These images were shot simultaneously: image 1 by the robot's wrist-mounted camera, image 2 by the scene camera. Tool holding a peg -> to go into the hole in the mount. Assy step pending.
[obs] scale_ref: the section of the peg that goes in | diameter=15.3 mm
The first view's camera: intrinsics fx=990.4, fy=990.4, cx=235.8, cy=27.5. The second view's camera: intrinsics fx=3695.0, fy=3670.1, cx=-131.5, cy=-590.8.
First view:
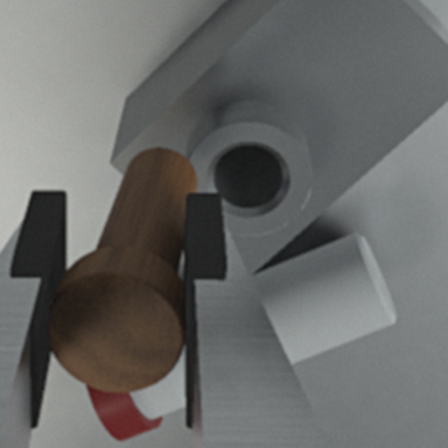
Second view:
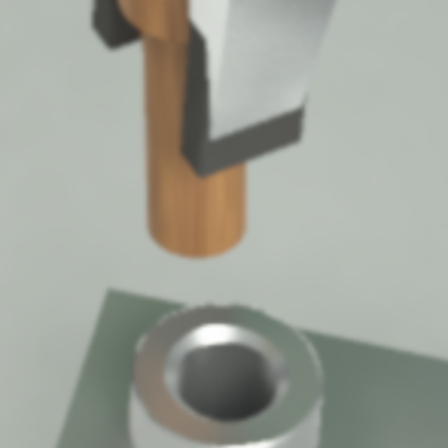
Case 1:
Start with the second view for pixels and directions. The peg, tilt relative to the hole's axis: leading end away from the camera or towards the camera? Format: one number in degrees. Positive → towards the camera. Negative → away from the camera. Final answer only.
+4
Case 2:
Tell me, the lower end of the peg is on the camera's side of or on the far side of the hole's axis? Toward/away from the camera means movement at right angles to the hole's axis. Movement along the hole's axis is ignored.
Far side
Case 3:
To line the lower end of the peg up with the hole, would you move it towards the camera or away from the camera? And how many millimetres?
Towards, 18.6 mm
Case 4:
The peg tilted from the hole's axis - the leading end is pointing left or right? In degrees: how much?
Right, 2 degrees
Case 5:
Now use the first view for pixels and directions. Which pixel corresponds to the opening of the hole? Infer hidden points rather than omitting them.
[248, 180]
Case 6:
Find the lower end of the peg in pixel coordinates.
[160, 181]
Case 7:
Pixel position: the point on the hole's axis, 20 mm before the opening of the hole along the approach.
[250, 224]
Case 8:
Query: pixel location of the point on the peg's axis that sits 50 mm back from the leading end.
[118, 321]
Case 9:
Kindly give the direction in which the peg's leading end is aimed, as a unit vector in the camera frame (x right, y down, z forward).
[0.06, -0.30, 0.95]
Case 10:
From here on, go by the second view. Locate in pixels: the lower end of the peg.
[196, 223]
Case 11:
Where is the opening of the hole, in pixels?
[226, 374]
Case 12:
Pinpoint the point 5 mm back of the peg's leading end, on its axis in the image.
[196, 198]
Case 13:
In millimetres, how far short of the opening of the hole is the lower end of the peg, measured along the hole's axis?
12.2 mm
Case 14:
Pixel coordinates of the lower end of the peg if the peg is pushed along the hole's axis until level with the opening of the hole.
[194, 277]
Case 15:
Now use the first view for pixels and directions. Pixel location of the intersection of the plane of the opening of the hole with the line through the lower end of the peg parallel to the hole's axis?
[164, 155]
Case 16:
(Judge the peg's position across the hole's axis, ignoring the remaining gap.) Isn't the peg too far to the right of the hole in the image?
No
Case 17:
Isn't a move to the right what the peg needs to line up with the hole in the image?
Yes
